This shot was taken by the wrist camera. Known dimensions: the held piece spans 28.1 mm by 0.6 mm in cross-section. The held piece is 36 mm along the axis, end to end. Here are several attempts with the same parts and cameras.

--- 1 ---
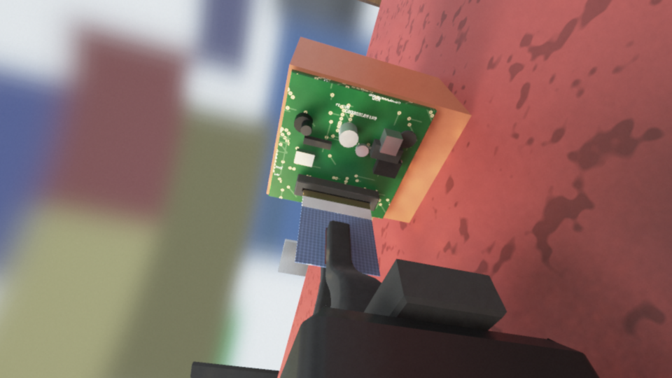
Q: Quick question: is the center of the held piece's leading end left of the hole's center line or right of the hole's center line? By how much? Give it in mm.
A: 0 mm
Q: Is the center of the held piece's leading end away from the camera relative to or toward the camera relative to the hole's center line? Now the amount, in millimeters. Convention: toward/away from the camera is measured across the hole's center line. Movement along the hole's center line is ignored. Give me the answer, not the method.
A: 0 mm
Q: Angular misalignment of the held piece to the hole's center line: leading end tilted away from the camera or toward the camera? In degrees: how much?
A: 0°
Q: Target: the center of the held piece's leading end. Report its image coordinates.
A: x=337, y=197

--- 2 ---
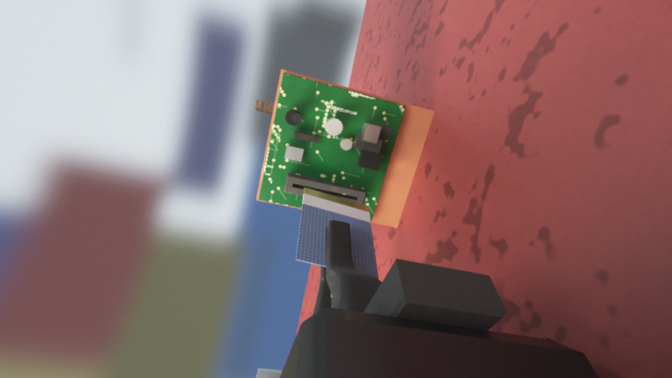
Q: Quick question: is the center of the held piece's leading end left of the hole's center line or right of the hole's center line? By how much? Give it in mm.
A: right, 4 mm
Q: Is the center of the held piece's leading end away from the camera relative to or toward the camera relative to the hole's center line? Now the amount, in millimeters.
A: away, 2 mm
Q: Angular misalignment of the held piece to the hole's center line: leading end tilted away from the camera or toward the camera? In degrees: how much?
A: toward, 19°
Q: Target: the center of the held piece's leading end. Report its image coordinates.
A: x=337, y=197

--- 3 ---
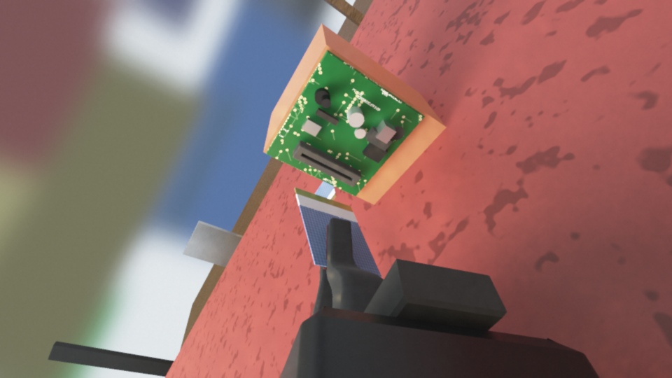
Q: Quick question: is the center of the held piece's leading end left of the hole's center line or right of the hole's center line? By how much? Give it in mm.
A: left, 3 mm
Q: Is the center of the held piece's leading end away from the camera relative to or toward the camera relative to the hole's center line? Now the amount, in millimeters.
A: toward, 2 mm
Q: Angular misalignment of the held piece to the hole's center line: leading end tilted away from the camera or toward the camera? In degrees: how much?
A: toward, 3°
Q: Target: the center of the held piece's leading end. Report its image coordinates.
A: x=324, y=197

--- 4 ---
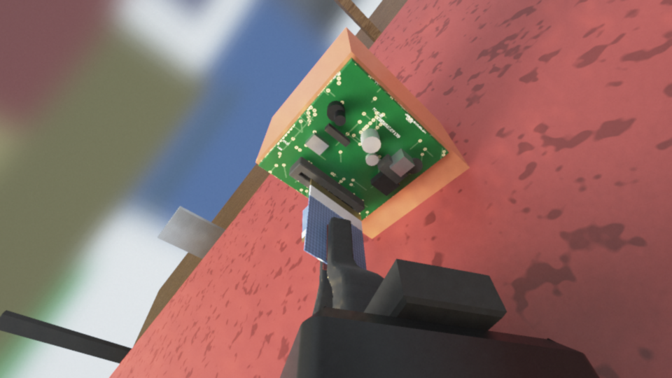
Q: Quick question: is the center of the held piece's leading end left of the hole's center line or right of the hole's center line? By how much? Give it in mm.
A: right, 3 mm
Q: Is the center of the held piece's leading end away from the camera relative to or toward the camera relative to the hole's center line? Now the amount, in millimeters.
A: away, 3 mm
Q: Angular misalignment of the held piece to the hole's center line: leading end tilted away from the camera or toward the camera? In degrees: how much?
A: 0°
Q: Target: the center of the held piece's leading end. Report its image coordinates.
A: x=336, y=198

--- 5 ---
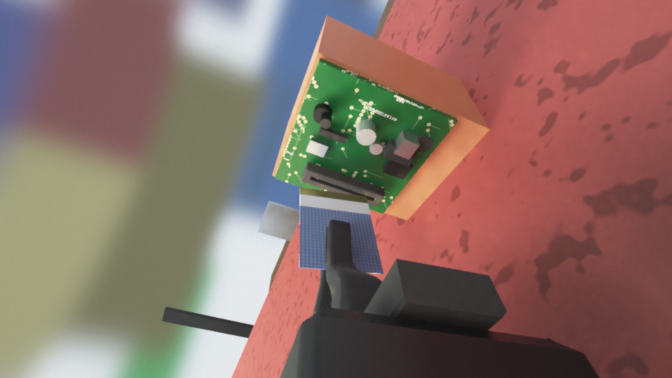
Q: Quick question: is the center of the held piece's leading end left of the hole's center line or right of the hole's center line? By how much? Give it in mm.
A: left, 4 mm
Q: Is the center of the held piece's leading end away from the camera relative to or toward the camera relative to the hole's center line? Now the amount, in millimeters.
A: 0 mm
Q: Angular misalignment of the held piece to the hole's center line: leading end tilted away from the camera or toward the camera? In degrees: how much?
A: 0°
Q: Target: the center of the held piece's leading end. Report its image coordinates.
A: x=333, y=192

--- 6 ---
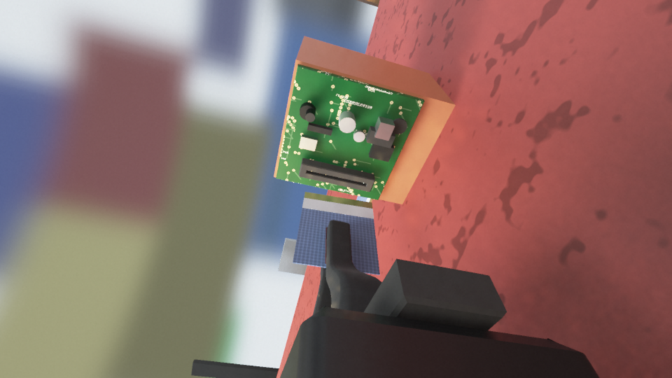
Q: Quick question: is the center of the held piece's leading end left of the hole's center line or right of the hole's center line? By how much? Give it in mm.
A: 0 mm
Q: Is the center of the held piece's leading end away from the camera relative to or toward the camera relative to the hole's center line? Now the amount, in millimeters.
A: toward, 3 mm
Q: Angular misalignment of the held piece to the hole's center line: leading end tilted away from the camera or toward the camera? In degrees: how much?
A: away, 1°
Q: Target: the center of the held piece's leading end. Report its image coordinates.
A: x=338, y=197

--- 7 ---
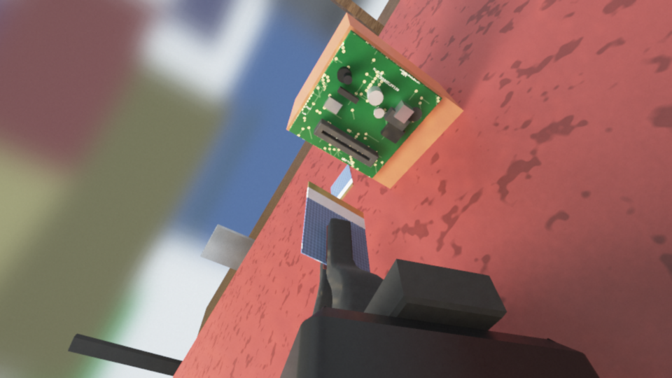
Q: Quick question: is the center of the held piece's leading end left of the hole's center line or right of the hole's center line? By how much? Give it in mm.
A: left, 5 mm
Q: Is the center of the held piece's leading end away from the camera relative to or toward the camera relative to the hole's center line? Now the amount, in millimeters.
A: away, 4 mm
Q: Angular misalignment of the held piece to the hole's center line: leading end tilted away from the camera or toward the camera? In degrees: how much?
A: toward, 1°
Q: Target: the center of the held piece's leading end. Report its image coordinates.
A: x=336, y=197

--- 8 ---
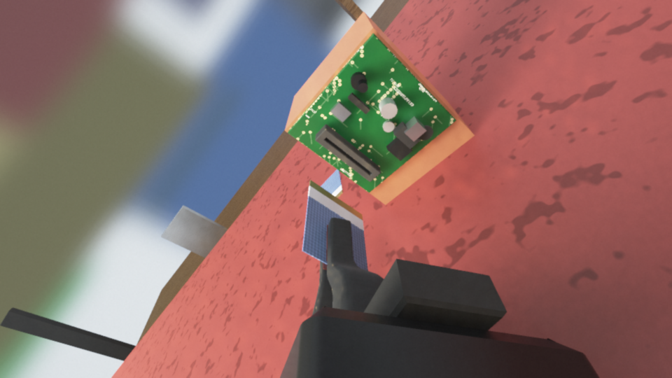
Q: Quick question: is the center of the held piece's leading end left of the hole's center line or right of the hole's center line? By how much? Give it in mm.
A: left, 6 mm
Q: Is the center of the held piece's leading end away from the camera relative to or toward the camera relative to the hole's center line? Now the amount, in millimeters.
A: away, 6 mm
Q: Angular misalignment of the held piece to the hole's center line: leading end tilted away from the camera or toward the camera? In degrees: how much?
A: 0°
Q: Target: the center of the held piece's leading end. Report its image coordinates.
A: x=337, y=198
